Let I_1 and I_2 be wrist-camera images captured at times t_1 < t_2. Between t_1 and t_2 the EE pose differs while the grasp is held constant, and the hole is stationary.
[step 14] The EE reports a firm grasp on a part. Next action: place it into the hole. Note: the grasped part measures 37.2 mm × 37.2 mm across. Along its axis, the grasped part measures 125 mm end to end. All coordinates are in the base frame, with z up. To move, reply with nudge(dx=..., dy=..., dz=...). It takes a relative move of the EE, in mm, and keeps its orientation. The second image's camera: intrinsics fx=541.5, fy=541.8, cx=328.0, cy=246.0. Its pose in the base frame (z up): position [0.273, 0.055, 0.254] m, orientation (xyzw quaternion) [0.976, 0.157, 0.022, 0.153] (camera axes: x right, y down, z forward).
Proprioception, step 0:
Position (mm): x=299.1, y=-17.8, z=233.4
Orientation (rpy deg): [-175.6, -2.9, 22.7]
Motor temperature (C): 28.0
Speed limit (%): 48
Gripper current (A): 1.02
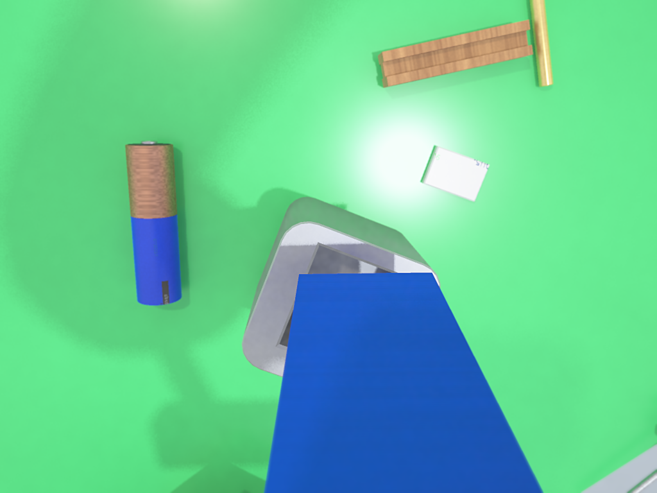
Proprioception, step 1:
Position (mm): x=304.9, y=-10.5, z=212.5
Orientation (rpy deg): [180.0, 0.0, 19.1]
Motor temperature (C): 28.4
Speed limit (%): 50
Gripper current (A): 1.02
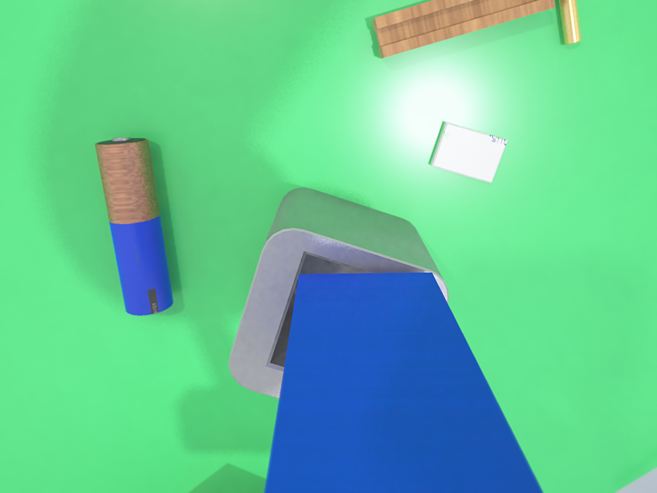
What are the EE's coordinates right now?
x=304.9, y=-10.5, z=212.5

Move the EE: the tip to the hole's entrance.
nudge(dx=-4.3, dy=-3.2, dz=-5.8)

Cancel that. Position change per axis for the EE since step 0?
x=5.8, y=7.3, z=-20.9

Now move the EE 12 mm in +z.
nudge(dx=0.0, dy=0.0, dz=12.0)
